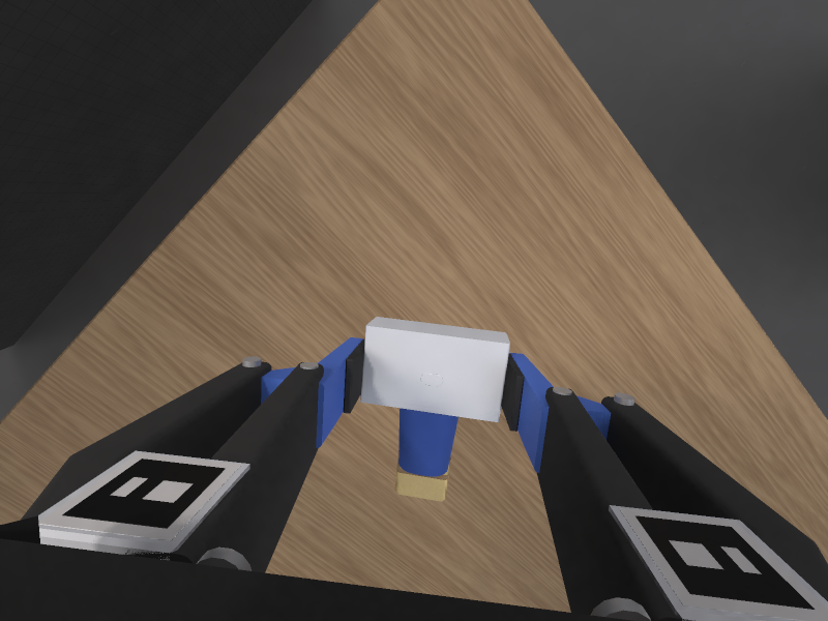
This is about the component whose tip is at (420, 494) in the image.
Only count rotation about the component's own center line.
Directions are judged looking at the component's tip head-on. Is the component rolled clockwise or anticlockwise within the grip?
anticlockwise
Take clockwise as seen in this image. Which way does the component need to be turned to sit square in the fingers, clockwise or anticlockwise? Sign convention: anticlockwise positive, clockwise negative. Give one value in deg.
+3
